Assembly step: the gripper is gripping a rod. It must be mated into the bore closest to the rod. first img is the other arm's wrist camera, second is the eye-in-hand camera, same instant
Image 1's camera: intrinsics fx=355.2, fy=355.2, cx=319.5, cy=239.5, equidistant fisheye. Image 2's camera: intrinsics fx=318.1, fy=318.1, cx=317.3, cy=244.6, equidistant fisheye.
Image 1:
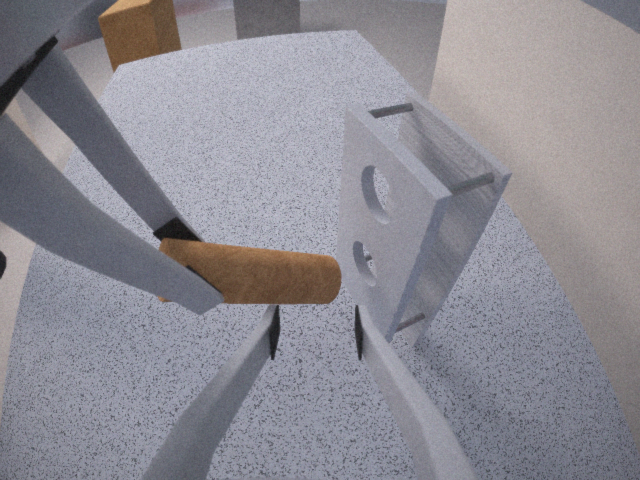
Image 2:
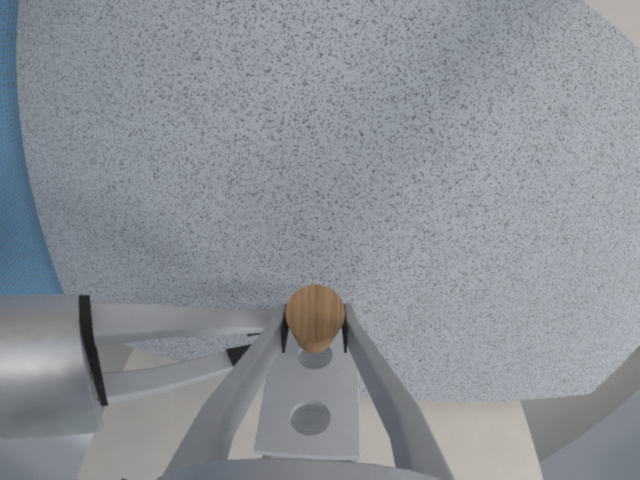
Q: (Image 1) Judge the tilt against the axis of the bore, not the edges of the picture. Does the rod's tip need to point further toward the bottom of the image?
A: No
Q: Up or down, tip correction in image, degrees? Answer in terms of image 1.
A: Up 18°
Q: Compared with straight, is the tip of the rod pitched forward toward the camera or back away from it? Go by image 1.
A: The tip is pitched back away from the camera.
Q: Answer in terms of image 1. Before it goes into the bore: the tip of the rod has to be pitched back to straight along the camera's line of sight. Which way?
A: Toward the lens
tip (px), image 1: (325, 279)
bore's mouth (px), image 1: (364, 263)
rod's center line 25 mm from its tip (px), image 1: (291, 277)
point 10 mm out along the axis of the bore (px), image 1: (350, 269)
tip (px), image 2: (314, 335)
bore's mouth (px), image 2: (314, 354)
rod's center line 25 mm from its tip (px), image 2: (314, 331)
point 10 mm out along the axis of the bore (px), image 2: (314, 347)
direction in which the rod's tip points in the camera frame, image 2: [-0.02, 0.39, 0.92]
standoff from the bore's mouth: 28.0 mm
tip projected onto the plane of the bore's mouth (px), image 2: (314, 355)
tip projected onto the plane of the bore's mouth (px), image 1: (364, 263)
